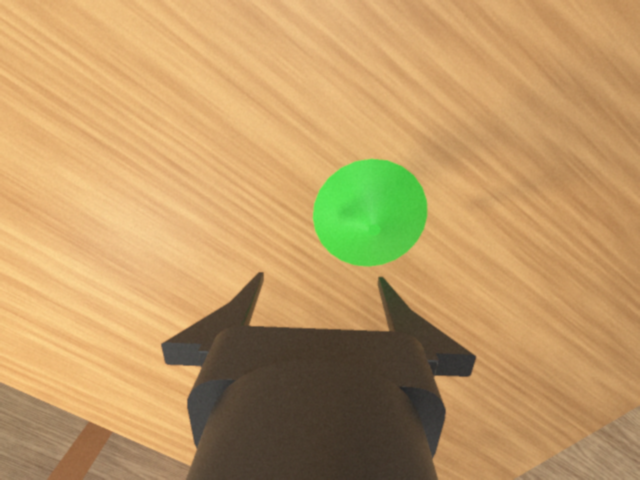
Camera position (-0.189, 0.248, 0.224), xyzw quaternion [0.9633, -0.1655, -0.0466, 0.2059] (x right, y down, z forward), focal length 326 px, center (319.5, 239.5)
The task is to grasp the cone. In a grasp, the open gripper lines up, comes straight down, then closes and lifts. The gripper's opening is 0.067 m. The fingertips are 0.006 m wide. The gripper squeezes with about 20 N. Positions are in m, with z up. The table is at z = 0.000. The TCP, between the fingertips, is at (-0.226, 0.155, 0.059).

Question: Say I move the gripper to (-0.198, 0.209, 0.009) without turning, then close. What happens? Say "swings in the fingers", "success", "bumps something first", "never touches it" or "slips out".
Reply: never touches it

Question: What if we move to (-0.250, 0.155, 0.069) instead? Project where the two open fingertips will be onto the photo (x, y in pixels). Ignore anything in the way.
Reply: (222, 297) and (339, 301)

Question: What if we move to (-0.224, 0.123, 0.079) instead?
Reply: (284, 339) and (402, 344)

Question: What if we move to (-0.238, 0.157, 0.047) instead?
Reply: (248, 268) and (356, 272)

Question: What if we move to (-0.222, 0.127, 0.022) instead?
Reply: (293, 280) and (386, 284)

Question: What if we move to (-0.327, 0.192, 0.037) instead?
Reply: (107, 257) and (209, 261)

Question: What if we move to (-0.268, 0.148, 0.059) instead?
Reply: (207, 305) and (315, 309)

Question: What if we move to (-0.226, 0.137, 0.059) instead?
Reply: (276, 300) and (386, 305)

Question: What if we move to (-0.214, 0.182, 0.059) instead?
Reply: (264, 230) and (385, 234)
